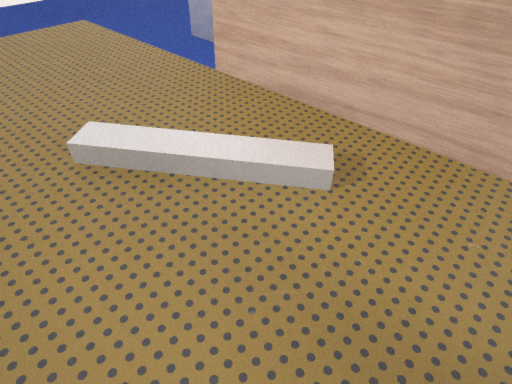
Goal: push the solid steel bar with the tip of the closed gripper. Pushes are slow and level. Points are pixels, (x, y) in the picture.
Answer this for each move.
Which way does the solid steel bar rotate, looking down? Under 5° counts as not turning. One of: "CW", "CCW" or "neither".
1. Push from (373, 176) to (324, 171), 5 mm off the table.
neither
